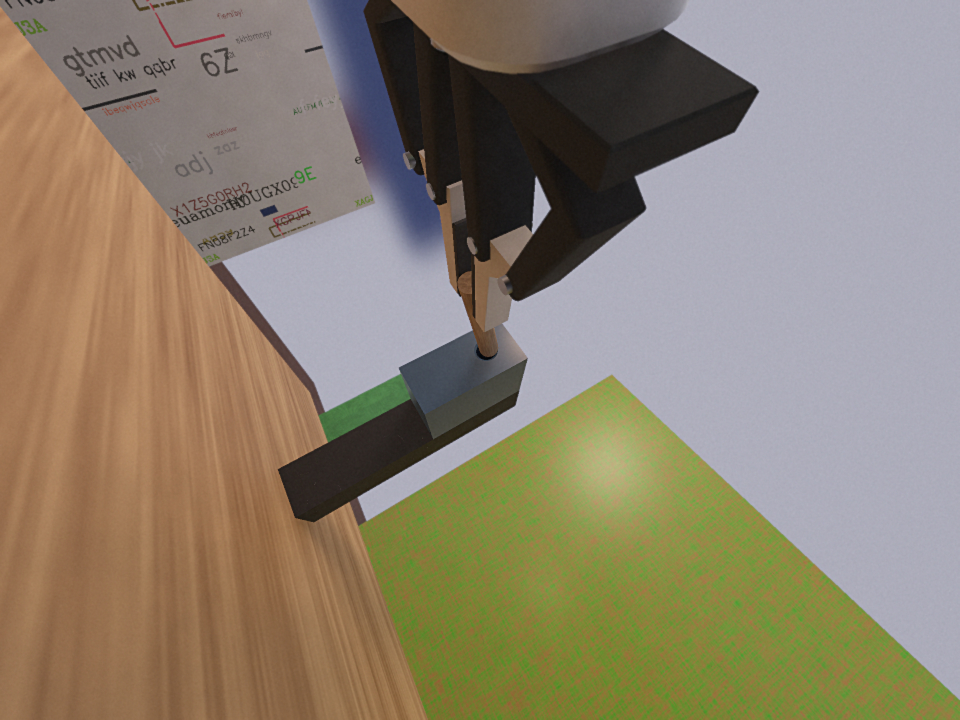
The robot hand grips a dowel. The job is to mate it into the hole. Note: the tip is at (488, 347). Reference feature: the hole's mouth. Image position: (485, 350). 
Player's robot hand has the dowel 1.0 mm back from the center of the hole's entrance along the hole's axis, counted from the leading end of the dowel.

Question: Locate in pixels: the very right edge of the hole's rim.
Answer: (495, 350)

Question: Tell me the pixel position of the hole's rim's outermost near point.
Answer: (485, 359)

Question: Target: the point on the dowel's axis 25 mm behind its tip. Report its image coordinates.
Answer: (482, 324)

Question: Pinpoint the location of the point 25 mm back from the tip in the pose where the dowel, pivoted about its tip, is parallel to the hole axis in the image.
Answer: (490, 318)

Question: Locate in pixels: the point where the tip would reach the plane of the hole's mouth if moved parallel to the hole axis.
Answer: (488, 348)

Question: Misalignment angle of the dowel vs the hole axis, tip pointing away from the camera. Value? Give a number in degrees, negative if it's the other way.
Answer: 7

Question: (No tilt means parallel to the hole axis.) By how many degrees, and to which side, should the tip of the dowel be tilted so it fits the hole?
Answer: 8° to the left

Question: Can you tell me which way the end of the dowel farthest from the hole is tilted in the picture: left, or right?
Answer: Left

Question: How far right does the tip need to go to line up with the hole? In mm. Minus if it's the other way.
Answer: -1.3

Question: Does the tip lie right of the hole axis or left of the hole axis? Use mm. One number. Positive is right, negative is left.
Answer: 1.3

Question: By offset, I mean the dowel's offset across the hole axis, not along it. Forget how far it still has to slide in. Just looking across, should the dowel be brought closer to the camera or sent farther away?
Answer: closer

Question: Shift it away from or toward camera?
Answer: Toward
